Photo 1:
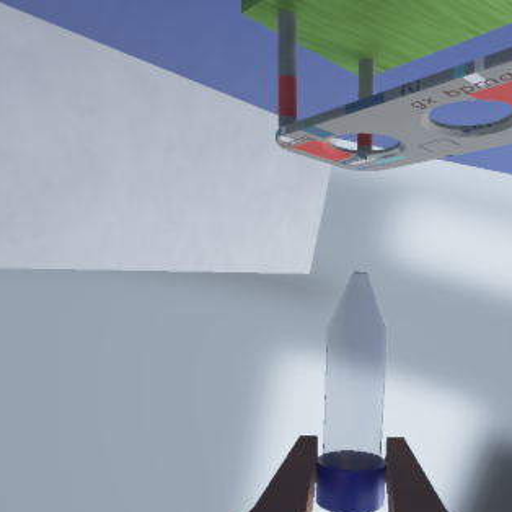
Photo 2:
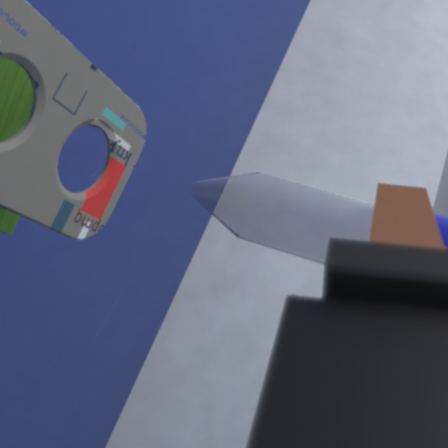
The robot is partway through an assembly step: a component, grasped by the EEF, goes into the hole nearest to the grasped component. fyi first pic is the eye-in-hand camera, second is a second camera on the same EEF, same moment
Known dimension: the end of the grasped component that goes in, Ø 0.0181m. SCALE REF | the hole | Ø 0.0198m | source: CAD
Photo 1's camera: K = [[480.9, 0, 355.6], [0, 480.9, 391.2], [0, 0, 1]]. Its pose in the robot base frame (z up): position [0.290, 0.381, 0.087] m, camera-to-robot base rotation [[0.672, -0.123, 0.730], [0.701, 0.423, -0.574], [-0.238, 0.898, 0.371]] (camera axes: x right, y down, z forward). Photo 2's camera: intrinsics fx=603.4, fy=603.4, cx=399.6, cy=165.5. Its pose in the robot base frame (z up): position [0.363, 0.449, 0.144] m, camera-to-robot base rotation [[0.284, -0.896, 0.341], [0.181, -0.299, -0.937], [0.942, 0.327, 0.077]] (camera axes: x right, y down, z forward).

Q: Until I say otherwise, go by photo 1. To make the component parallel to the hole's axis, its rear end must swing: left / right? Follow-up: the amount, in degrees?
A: Right, 1°

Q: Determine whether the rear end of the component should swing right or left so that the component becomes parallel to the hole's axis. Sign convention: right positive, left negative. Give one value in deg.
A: 1

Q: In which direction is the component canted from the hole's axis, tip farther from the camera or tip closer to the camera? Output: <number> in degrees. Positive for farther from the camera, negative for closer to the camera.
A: 1
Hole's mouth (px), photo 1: [364, 147]
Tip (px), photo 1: [360, 272]
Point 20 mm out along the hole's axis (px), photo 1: [362, 222]
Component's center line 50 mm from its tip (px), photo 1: [352, 438]
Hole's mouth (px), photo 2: [88, 159]
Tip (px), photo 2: [196, 189]
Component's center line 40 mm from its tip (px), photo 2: [334, 230]
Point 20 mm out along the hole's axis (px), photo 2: [151, 176]
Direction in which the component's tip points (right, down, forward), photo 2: [-0.95, -0.25, 0.21]
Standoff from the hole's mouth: 33.9 mm
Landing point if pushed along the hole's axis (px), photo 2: [88, 160]
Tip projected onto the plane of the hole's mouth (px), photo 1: [362, 147]
